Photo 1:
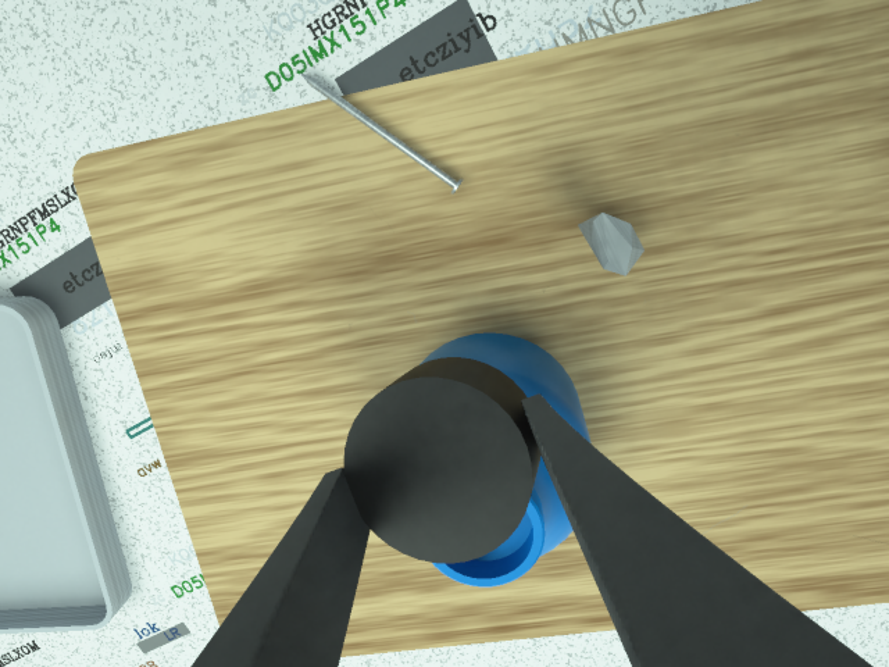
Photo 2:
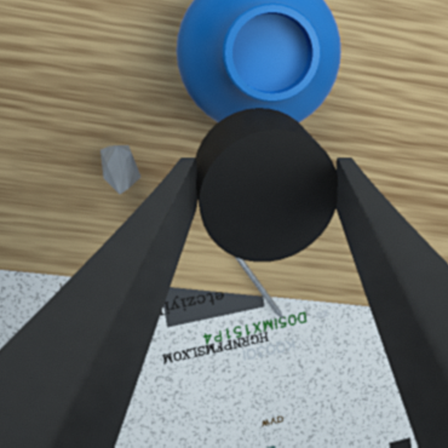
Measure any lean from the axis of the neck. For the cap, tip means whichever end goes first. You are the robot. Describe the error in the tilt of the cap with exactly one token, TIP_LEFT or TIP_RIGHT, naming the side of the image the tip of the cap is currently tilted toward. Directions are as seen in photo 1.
TIP_RIGHT

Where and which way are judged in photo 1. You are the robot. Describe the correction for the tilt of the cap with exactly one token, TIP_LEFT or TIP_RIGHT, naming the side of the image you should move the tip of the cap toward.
TIP_LEFT

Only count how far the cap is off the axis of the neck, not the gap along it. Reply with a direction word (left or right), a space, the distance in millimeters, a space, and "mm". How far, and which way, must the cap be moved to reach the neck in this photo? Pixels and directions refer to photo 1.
right 9.3 mm

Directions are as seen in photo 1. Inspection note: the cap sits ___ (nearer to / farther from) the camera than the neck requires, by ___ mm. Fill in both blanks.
Nearer to, 37.4 mm

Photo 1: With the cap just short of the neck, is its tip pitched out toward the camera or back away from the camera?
Back away from the camera

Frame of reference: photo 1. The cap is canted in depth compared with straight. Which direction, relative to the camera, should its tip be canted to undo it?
Toward the camera
